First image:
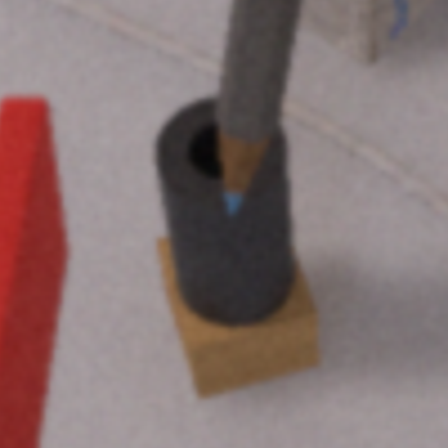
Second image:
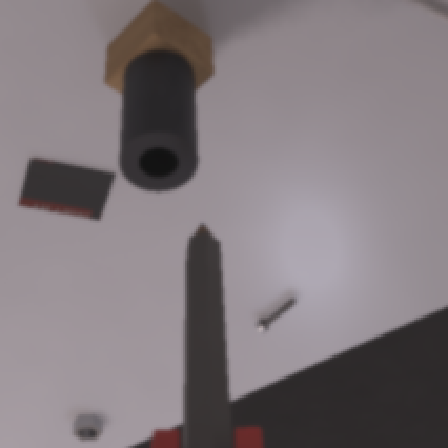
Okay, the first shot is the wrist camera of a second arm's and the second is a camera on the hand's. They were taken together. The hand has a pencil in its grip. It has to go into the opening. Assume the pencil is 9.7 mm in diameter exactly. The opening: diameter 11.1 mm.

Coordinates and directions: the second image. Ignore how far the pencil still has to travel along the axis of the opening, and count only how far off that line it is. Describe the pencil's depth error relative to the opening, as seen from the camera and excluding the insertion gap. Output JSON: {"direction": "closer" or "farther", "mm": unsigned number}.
{"direction": "farther", "mm": 13.9}

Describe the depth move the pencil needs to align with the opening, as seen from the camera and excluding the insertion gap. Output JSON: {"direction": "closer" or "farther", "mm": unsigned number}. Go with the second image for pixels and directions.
{"direction": "closer", "mm": 13.9}

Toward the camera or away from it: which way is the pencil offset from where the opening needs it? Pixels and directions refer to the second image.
Away

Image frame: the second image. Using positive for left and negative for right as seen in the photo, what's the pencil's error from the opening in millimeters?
-11.8 mm

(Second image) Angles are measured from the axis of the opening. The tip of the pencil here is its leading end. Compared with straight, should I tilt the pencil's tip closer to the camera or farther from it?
Closer to the camera.

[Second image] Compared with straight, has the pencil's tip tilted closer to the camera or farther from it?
Farther from the camera.

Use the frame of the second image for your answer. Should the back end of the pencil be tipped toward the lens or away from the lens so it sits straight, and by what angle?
Away from the lens, 21°
